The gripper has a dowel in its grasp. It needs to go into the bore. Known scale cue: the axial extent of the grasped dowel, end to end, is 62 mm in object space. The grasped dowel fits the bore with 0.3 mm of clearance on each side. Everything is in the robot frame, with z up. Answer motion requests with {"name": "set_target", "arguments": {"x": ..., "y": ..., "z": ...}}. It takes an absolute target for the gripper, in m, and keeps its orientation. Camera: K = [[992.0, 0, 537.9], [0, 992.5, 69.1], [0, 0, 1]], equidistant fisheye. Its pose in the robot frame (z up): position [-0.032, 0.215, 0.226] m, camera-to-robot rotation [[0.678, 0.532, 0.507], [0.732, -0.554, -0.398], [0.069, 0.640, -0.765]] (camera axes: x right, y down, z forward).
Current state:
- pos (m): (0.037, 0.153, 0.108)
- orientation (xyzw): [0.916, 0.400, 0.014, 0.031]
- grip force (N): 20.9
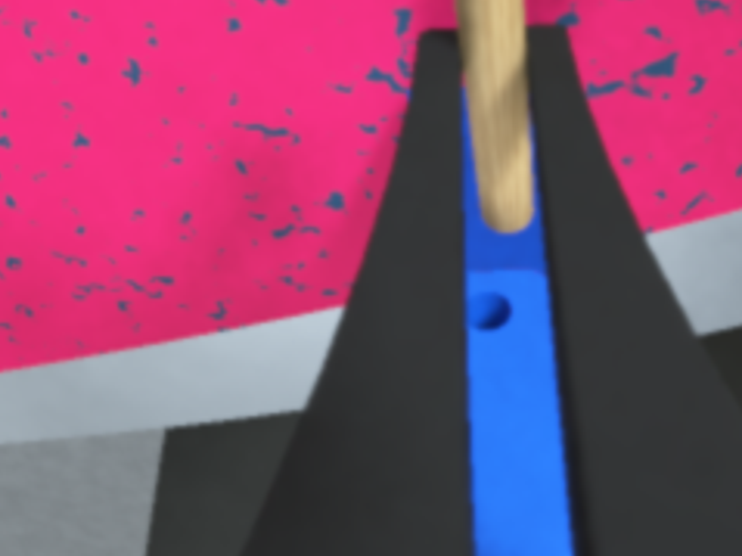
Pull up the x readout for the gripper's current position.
0.037
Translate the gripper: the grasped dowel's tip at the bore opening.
{"name": "set_target", "arguments": {"x": 0.055, "y": 0.130, "z": 0.110}}
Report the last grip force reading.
20.9 N
